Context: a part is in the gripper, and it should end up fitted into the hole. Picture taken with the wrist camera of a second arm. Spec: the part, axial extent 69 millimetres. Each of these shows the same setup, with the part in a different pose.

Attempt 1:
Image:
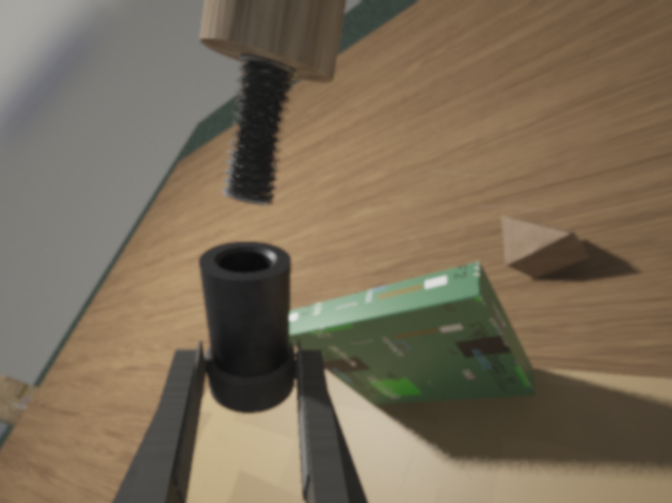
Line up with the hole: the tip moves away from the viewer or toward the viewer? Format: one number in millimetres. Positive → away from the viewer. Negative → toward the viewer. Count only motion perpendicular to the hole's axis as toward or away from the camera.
-4

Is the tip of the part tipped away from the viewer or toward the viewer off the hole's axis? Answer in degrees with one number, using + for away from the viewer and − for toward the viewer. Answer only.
-7

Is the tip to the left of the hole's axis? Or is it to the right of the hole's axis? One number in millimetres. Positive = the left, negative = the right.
-1

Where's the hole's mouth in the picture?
(245, 258)

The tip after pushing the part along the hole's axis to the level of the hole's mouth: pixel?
(250, 250)

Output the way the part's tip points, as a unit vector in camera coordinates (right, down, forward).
[-0.23, 0.87, 0.43]

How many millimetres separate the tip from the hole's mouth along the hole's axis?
10 mm

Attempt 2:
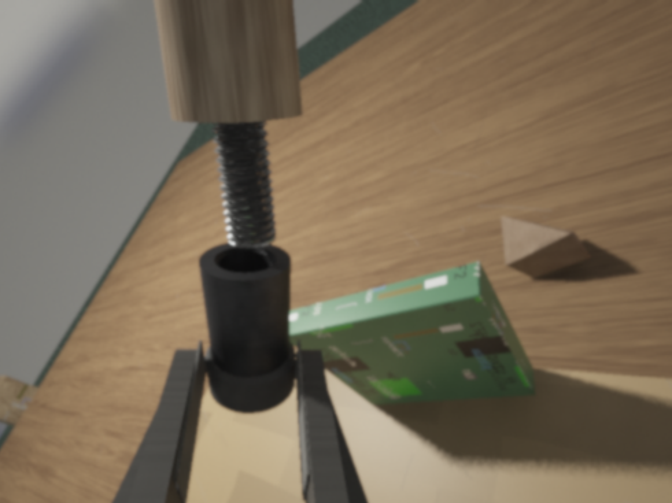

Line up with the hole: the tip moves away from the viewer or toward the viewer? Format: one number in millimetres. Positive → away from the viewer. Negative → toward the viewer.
-4

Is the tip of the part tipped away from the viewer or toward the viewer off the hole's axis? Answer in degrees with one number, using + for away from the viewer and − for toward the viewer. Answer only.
-2

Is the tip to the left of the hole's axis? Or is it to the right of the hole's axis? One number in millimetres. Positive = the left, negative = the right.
-2

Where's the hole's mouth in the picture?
(245, 258)

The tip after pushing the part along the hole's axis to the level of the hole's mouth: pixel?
(253, 250)

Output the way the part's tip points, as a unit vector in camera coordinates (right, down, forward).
[0.02, 0.83, 0.56]

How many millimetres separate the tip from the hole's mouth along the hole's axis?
2 mm

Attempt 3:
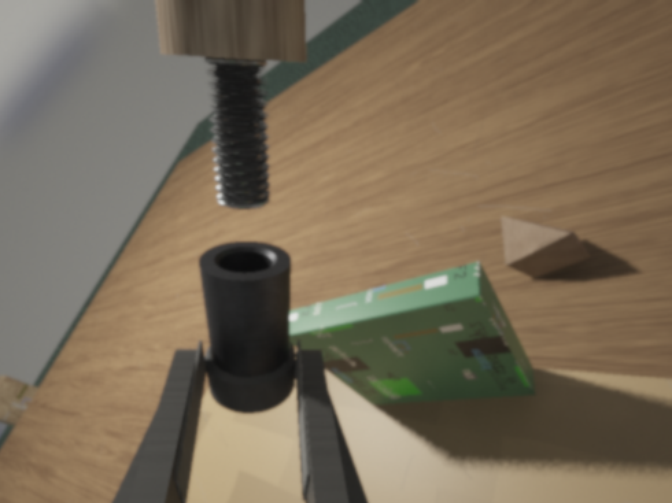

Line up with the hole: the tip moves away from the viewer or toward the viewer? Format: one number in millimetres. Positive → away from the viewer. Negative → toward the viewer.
-3

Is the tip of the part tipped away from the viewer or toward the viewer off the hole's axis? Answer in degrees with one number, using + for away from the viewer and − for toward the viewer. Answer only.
-1

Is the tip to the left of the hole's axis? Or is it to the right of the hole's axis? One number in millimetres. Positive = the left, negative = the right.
0

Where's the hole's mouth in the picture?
(245, 258)

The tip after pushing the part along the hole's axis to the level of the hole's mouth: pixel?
(247, 252)

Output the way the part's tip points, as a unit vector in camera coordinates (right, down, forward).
[-0.05, 0.82, 0.57]

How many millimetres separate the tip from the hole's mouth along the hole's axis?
10 mm

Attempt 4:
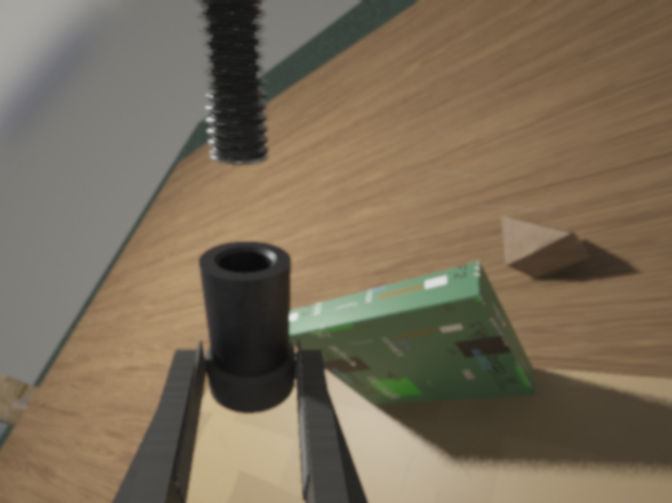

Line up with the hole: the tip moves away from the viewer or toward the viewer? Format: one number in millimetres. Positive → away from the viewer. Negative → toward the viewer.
0

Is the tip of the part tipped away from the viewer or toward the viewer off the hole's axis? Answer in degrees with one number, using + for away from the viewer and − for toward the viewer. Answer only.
0

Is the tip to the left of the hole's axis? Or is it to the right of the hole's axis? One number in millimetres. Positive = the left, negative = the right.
0

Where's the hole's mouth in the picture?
(245, 258)

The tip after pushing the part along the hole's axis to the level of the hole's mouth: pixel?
(245, 258)

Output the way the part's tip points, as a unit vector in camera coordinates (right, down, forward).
[-0.05, 0.81, 0.58]

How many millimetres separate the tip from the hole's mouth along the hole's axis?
18 mm

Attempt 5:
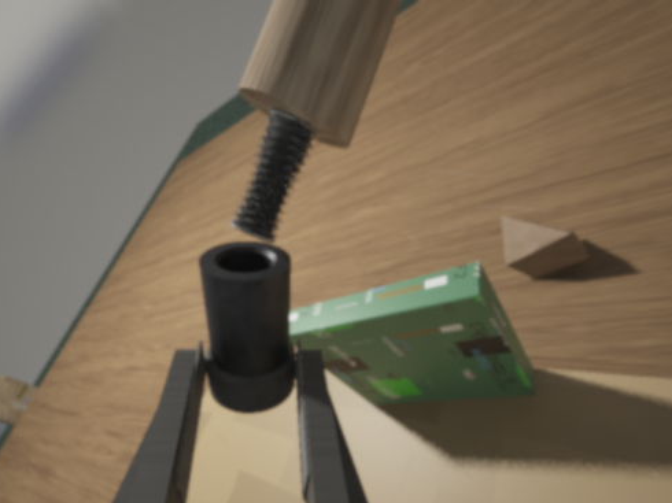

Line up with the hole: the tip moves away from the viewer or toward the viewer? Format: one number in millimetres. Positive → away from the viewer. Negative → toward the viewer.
-4

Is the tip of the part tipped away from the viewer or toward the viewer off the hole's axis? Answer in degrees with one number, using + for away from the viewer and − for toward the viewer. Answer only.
-15

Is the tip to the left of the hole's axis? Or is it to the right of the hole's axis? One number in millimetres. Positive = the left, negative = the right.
-2

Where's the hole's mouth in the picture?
(245, 258)

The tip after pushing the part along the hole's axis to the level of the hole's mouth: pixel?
(253, 251)

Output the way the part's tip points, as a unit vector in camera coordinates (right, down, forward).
[-0.40, 0.88, 0.27]

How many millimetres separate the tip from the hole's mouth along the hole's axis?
4 mm

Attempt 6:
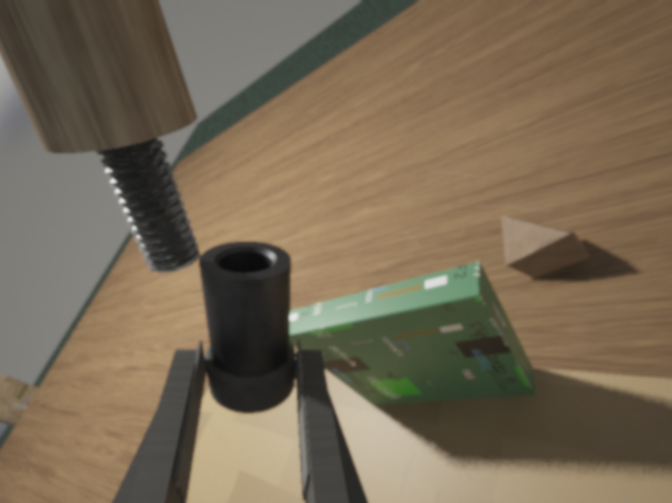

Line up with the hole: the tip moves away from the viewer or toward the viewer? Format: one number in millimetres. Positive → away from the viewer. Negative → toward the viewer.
1

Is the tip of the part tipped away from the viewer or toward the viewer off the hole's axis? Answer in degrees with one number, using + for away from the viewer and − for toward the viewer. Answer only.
2

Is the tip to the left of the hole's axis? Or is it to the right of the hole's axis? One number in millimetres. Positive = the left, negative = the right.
13

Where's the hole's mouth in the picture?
(245, 258)

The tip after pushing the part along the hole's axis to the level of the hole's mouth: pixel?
(175, 265)

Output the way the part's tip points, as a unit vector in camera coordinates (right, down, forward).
[0.11, 0.76, 0.64]

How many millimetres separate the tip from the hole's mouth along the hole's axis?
1 mm

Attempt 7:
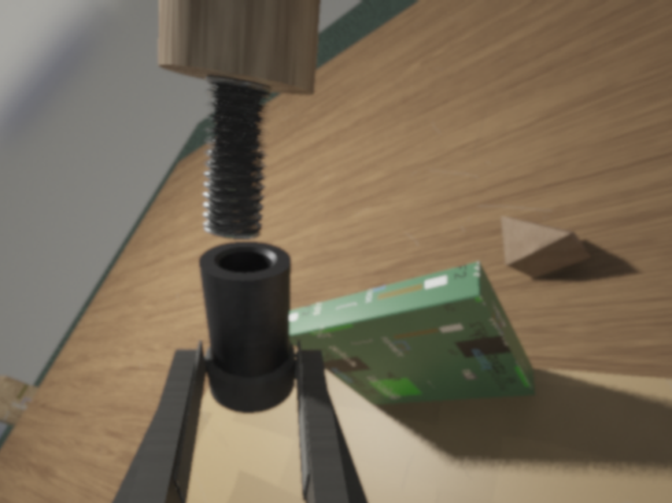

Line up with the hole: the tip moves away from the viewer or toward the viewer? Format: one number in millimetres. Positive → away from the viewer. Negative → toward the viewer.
6

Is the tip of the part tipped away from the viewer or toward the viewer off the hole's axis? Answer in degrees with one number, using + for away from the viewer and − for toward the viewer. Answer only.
-7

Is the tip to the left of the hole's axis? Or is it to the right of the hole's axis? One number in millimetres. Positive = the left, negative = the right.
2

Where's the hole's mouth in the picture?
(245, 258)

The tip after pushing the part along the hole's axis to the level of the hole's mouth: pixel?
(236, 273)

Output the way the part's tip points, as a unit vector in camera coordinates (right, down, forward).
[-0.14, 0.88, 0.46]

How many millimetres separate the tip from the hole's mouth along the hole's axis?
8 mm

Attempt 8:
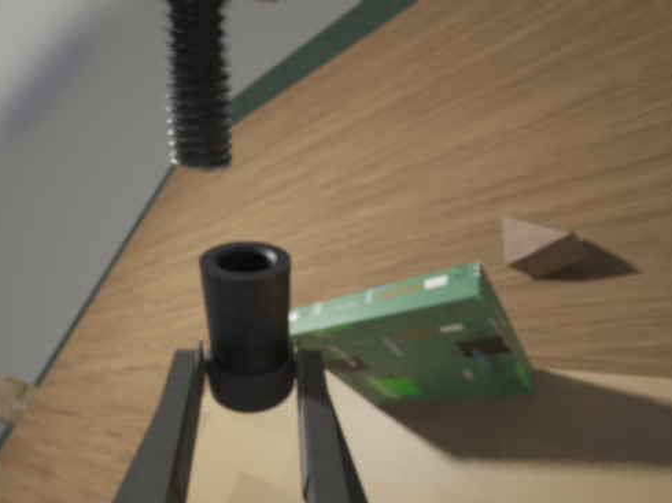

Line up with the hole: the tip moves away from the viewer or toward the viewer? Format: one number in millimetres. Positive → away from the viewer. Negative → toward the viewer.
1

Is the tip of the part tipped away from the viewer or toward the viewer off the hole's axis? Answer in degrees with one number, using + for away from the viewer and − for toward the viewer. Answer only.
2

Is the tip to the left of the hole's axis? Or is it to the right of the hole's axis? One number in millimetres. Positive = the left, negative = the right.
6

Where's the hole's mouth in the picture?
(245, 258)

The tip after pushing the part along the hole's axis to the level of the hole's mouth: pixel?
(213, 262)

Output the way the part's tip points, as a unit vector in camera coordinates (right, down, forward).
[-0.13, 0.79, 0.60]

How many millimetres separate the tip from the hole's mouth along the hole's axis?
18 mm
